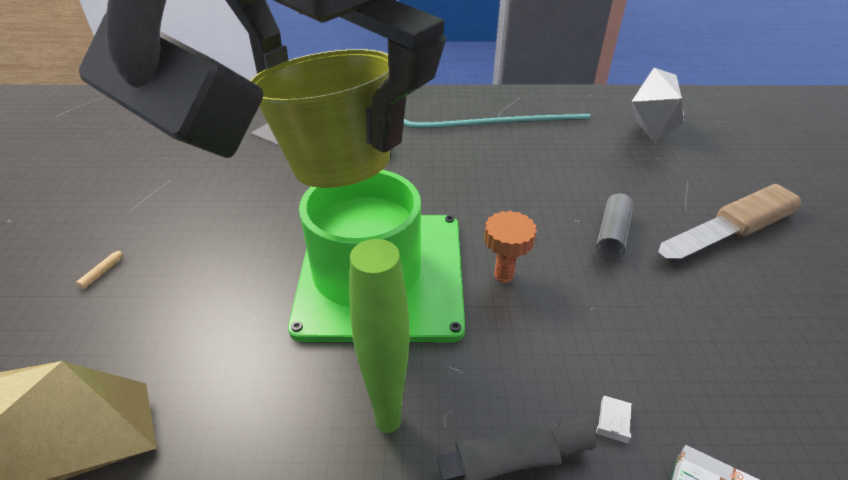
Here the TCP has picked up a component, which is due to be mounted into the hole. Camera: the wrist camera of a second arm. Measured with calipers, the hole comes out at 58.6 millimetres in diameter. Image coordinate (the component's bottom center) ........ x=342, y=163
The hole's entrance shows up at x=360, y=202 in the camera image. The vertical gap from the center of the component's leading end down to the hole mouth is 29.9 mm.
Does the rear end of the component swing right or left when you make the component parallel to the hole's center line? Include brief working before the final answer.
Bottom at x=342, y=163
30 mm back along its center line: x=329, y=106
If it were straight, that would be at x=336, y=109
The difference has a component of 6.6 px left
At about 2.17 px/mm, that's 6.6 / 2.17 = 3.0 mm
Its rear end leans asin(3.0 / 30) = 6° that way, so its bottom points right
=> Right
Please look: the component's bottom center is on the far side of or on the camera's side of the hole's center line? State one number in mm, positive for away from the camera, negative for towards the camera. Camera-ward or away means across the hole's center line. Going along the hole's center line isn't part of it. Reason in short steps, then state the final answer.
Bottom at x=342, y=163, hole at x=360, y=202
Gap along the axis ≈ 29.9 mm
Pushed straight in, it lands at x=348, y=210
Its miss has a component of 6.9 px towards the camera
Scale that way ≈ 1.14 px/mm
Offset = 6.9 / 1.14 = 6.1 mm
=> -6.1
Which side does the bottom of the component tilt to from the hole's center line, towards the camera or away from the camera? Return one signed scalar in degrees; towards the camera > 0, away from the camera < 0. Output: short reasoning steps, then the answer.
If it were straight, the component would be seen about 57° from end-on
It's seen about 65° from end-on
Its rear end leans 65 - 57 = 8° away from the camera, so its bottom points towards the camera
=> 8
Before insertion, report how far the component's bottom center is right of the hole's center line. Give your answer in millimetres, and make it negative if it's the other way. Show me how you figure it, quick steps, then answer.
Bottom at x=342, y=163, hole at x=360, y=202
Gap along the axis ≈ 29.9 mm
Pushed straight in, it lands at x=348, y=210
Its miss has a component of 13.3 px left
Scale that way ≈ 1.86 px/mm
Offset = 13.3 / 1.86 = 7.2 mm
=> -7.2
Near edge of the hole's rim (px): x=364, y=237
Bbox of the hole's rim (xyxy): [306, 171, 413, 237]
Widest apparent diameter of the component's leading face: 96 px
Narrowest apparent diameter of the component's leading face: 41 px
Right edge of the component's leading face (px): x=389, y=155
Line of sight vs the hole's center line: 52°
